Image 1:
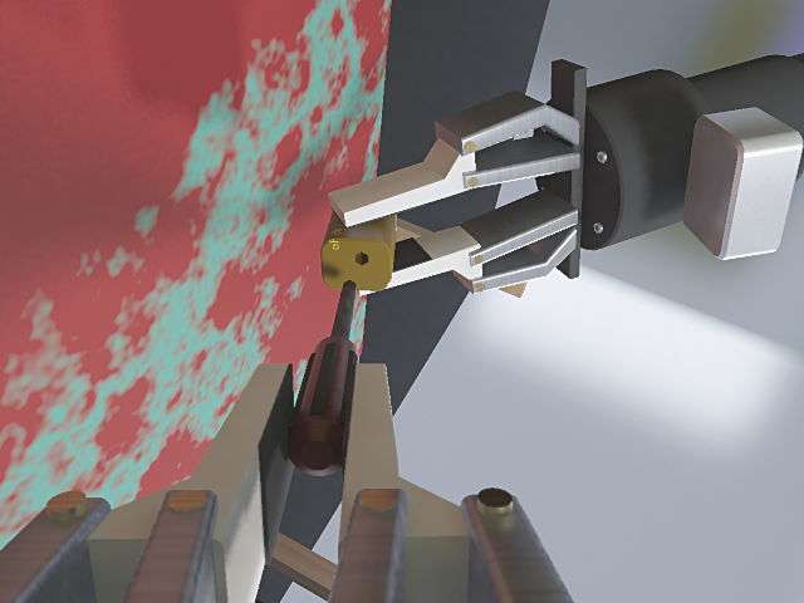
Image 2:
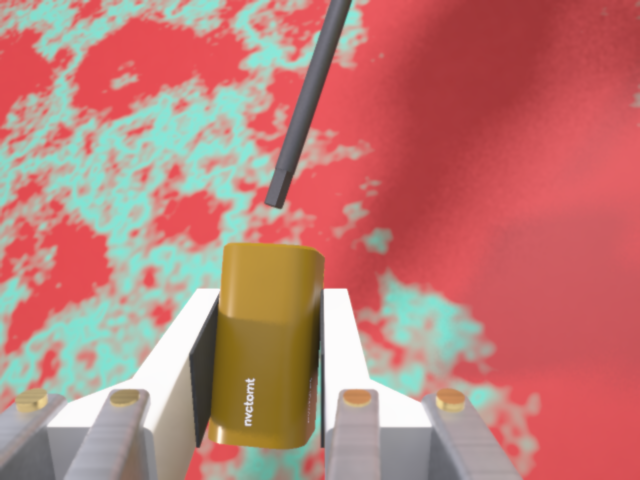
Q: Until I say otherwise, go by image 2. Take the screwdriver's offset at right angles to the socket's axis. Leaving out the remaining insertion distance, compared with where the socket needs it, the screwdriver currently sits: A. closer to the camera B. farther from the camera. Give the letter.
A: B

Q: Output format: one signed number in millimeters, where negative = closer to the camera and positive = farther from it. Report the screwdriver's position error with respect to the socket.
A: 4.6

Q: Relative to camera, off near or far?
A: Far

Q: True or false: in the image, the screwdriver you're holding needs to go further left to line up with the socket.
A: False

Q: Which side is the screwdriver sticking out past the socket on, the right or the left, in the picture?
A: left

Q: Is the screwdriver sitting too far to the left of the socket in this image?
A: Yes

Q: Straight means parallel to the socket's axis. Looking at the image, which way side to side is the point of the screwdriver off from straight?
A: Left

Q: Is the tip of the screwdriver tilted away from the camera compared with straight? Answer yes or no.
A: yes

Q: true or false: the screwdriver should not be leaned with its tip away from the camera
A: true

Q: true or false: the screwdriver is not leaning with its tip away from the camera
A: false
